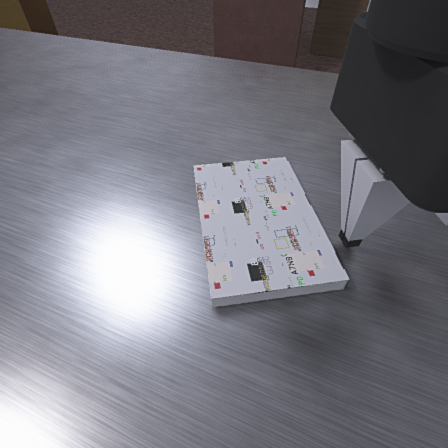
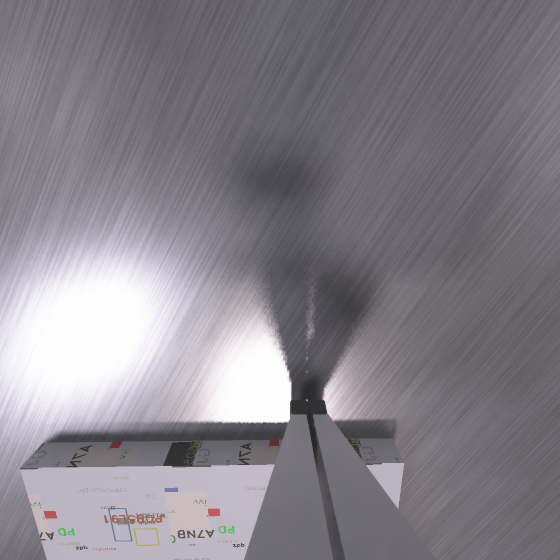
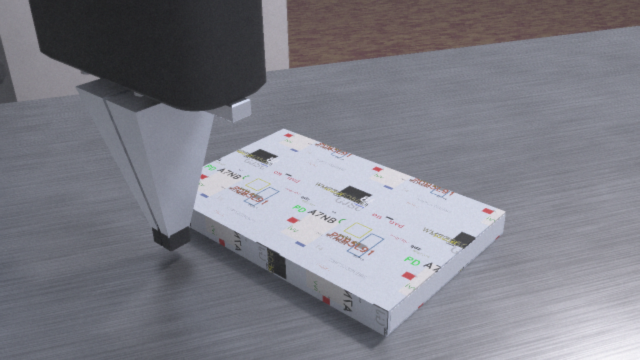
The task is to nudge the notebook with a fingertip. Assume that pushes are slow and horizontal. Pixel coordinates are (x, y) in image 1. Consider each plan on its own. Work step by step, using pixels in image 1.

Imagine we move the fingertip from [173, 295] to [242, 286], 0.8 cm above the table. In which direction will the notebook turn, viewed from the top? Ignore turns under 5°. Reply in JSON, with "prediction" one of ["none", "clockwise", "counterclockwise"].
Center of mass: [256, 217]
Looking along the push, its line passes 5.9 cm right of the center of mass.
Pushing on the right turns it counterclockwise.
Answer: {"prediction": "counterclockwise"}

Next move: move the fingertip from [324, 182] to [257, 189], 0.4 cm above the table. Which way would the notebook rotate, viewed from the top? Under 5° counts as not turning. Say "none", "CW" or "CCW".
Center of mass: [256, 217]
Looking along the push, its line passes 3.4 cm right of the center of mass.
Pushing on the right turns it counterclockwise.
Answer: CCW

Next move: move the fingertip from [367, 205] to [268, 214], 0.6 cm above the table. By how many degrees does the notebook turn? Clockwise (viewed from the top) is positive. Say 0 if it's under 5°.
Center of mass: [256, 217]
Looking along the push, its line passes 0.2 cm right of the center of mass.
That leaves almost no lever to turn it.
Answer: 0

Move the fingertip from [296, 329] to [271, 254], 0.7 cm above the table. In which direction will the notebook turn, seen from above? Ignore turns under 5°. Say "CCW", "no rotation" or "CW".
Center of mass: [256, 217]
Looking along the push, its line passes 0.2 cm right of the center of mass.
That leaves almost no lever to turn it.
Answer: no rotation

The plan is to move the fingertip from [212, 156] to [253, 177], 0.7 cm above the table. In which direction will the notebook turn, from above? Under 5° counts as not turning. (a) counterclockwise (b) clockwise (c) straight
Center of mass: [256, 217]
Looking along the push, its line passes 3.7 cm left of the center of mass.
Pushing on the left turns it clockwise.
Answer: b
